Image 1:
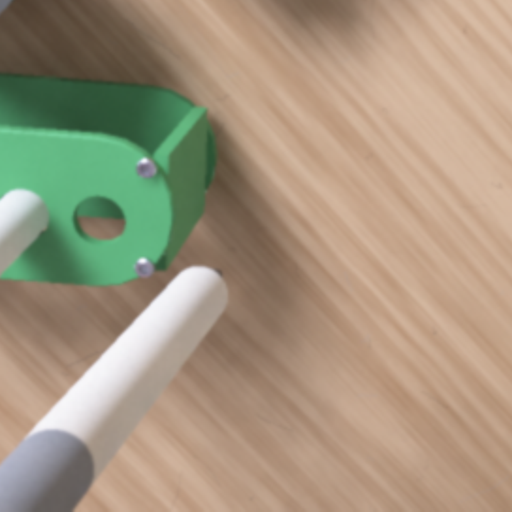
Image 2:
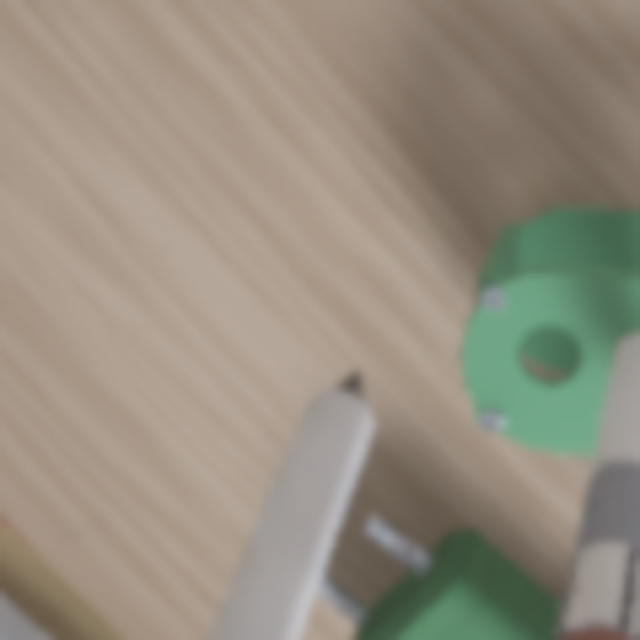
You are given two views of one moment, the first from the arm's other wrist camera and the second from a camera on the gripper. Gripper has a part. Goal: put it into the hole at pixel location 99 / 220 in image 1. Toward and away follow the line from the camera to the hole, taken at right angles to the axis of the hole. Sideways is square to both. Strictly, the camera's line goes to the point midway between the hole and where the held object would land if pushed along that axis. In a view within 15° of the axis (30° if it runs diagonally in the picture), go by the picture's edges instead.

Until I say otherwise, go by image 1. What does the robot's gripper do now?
Swing the part's tail end 8° toward the bottom of the picture, pivoting on its leading end. Move the part 28.1 mm left and 3.6 mm toward the top of the picture. Then slide it straight in.
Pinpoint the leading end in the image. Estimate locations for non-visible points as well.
(218, 272)
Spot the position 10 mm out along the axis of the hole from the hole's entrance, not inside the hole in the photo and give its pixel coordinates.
(81, 241)
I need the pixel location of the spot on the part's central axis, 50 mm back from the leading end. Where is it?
(130, 376)
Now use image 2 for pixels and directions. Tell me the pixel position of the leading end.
(357, 373)
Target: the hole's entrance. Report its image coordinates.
(549, 355)
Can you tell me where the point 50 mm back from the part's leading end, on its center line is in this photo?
(276, 578)
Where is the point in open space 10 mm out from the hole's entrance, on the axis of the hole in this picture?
(542, 380)
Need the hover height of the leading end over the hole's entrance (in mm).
16.1 mm
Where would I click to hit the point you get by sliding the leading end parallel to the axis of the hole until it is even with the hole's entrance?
(381, 335)
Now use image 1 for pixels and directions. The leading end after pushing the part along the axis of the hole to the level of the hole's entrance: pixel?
(238, 236)
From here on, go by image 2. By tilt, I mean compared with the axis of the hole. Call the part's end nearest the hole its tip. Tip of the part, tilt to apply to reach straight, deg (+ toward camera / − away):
-7°
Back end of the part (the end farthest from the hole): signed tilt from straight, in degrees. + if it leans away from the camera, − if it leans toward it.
7°
